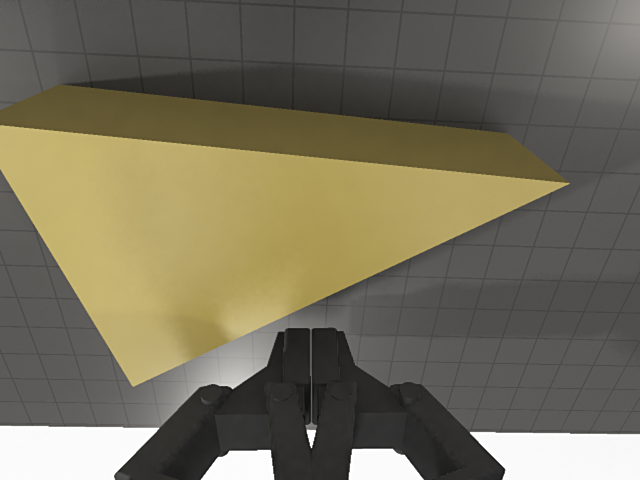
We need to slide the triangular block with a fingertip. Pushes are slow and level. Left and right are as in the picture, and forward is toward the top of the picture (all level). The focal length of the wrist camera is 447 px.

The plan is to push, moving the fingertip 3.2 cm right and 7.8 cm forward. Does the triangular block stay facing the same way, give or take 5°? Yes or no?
No
